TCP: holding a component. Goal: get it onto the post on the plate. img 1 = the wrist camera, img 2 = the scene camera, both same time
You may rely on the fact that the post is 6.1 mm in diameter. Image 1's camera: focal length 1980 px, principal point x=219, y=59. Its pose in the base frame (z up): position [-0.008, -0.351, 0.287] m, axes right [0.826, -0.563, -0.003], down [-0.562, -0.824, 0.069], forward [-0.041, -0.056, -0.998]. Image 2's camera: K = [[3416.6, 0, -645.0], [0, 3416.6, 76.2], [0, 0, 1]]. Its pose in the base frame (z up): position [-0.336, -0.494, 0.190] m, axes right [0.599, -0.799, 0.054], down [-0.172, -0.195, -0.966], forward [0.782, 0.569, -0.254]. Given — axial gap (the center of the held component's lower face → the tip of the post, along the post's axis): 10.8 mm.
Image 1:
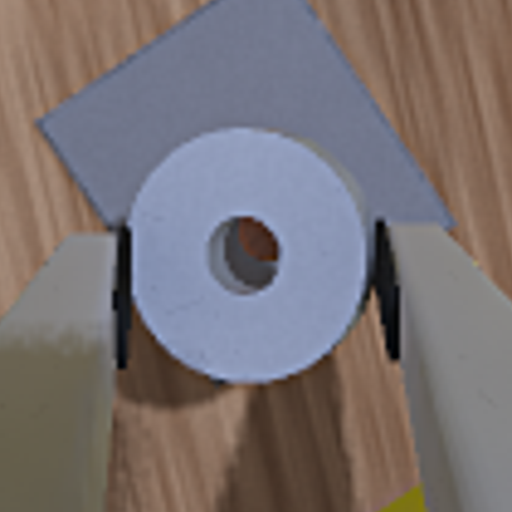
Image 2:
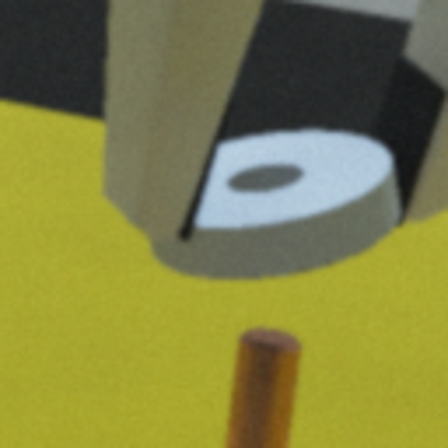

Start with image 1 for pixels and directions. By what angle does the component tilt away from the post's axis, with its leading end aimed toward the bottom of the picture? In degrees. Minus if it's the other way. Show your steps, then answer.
Leading end at x=259, y=249
10 mm back along its center line: x=230, y=260
If it were straight, that would be at x=261, y=267
The difference has a component of 7.0 px toward the top of the picture
At about 10.79 px/mm, that's 7.0 / 10.79 = 0.6 mm
Its rear end leans asin(0.6 / 10) = 3° that way, so its leading end points toward the bottom of the picture
=> 3
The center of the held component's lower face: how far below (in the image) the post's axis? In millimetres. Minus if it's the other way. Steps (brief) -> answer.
Leading end at x=259, y=249, post at x=268, y=232
Gap along the axis ≈ 10.8 mm
Pushed straight on, it lands at x=257, y=232
Its miss has a component of 0.5 px toward the top of the picture
Scale that way ≈ 9.71 px/mm
Offset = 0.5 / 9.71 = 0.1 mm
=> -0.1
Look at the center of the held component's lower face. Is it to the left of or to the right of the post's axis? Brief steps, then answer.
Leading end at x=259, y=249, post at x=268, y=232
Gap along the axis ≈ 10.8 mm
Pushed straight on, it lands at x=257, y=232
Its miss has a component of 10.5 px to the left
Scale that way ≈ 9.7 px/mm
Offset = 10.5 / 9.7 = 1.1 mm
=> Left
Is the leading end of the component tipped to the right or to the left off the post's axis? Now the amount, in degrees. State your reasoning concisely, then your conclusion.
Leading end at x=259, y=249
10 mm back along its center line: x=230, y=260
If it were straight, that would be at x=261, y=267
The difference has a component of 31.2 px to the left
At about 10.79 px/mm, that's 31.2 / 10.79 = 2.9 mm
Its rear end leans asin(2.9 / 10) = 17° that way, so its leading end points to the right
=> 17° right
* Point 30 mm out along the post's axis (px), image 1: x=275, y=286
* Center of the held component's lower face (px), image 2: x=274, y=231
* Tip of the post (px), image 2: x=271, y=336
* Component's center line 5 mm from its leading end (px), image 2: x=266, y=184
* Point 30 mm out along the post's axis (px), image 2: x=309, y=41
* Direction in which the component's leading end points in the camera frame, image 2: [0.24, 0.93, 0.28]
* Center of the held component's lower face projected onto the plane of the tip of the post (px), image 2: x=261, y=336
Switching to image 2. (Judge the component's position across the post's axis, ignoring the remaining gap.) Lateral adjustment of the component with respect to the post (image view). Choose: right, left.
Right
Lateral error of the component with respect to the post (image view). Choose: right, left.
Left
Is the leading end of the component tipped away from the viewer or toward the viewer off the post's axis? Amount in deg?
7° away
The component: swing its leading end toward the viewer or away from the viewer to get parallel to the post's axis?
Toward
